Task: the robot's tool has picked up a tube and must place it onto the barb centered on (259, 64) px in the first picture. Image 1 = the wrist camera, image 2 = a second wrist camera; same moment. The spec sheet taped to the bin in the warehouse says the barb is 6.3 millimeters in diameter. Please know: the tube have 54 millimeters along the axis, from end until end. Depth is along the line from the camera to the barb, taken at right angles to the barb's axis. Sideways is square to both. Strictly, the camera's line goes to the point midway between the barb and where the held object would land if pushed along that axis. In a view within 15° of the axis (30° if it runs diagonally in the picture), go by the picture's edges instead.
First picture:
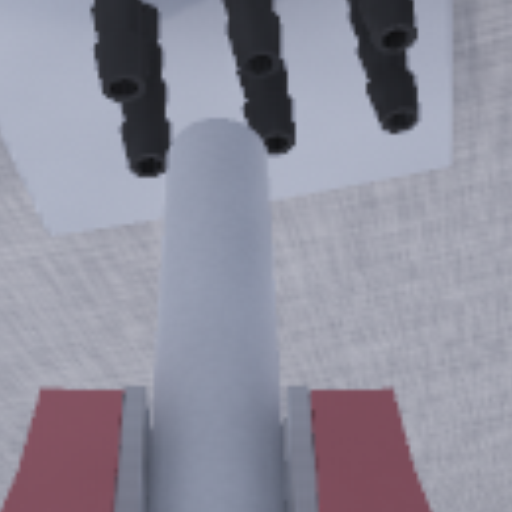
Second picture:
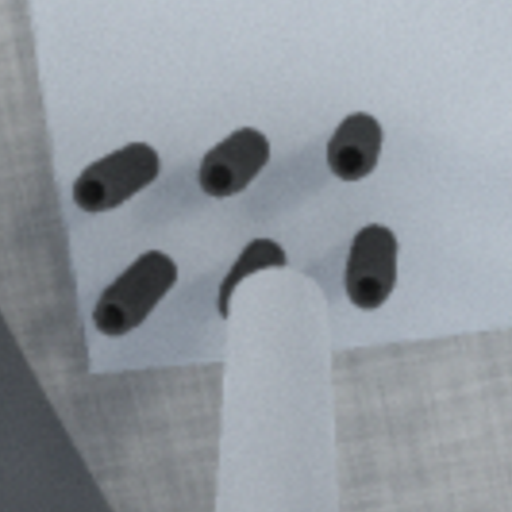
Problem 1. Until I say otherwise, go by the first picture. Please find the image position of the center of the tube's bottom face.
x=217, y=158
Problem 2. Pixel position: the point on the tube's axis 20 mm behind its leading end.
x=217, y=279
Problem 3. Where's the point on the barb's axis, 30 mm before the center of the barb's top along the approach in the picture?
x=300, y=299
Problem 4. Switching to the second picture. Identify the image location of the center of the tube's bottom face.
x=278, y=307
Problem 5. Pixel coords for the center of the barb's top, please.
x=238, y=304
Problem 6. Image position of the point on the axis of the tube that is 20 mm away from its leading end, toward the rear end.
x=277, y=424
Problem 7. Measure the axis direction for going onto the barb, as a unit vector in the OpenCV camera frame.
[0.13, -0.05, 0.99]
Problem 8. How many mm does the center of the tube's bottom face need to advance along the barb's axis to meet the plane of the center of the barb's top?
10 mm
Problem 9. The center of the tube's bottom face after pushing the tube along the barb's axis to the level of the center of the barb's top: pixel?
x=287, y=285
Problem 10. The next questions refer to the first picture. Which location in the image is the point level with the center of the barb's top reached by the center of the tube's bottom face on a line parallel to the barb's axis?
x=207, y=83
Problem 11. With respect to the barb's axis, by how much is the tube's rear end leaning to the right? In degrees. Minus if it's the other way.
-4
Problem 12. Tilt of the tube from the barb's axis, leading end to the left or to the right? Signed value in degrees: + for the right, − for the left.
+4
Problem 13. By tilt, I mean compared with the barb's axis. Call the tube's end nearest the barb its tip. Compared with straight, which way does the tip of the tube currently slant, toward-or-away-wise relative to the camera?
Away from the camera
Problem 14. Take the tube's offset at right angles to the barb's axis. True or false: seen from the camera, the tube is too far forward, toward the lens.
False
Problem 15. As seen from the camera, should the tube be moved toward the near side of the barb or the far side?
near
